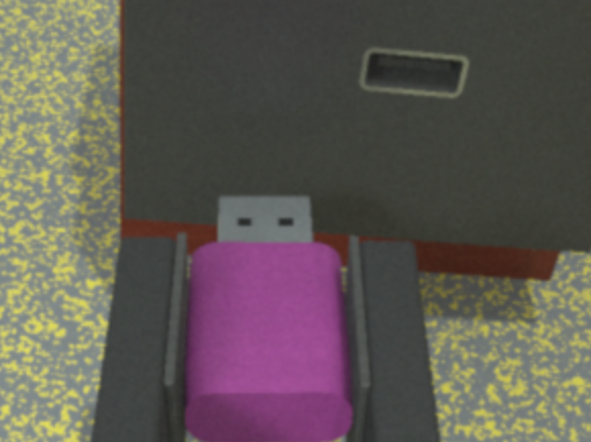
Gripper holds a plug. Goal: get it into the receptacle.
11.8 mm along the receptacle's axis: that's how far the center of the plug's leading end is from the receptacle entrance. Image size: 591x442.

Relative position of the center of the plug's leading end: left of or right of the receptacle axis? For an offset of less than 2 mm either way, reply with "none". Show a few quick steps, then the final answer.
Tip at [264, 209], receptacle at [413, 73]
Gap along the axis ≈ 11.8 mm
Pushed straight in, it lands at [264, 155]
Its miss has a component of 153.8 px left
Scale that way ≈ 7.33 px/mm
Offset = 153.8 / 7.33 = 21.0 mm
Final answer: Left
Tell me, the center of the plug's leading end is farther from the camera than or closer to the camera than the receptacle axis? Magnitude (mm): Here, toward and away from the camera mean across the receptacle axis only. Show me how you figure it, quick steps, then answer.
Tip at [264, 209], receptacle at [413, 73]
Gap along the axis ≈ 11.8 mm
Pushed straight in, it lands at [264, 155]
Its miss has a component of 72.3 px farther from the camera
Scale that way ≈ 6.13 px/mm
Offset = 72.3 / 6.13 = 11.8 mm
Final answer: Farther, 11.8 mm
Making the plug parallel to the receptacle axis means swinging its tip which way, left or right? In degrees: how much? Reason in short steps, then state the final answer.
Tip at [264, 209]
30 mm back along its center line: [267, 367]
If it were straight, that would be at [262, 374]
The difference has a component of 6.2 px right
At about 8.69 px/mm, that's 6.2 / 8.69 = 0.7 mm
Its back end leans asin(0.7 / 30) = 1° that way, so its tip points left
Final answer: Right, 1 degree
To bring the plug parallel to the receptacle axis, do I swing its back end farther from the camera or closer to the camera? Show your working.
If it were straight, the plug would be seen about 39° from end-on
It's seen about 37° from end-on
Its back end leans 39 - 37 = 2° closer to the camera, so its tip points farther from the camera
Final answer: Farther
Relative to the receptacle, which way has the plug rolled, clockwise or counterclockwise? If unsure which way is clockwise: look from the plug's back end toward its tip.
Counterclockwise
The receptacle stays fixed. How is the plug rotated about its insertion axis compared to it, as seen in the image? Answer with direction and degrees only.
counterclockwise 4 degrees
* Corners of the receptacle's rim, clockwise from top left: [369, 51], [464, 60], [456, 93], [363, 85]
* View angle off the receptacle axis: 33 degrees
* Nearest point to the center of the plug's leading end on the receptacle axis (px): [421, 125]
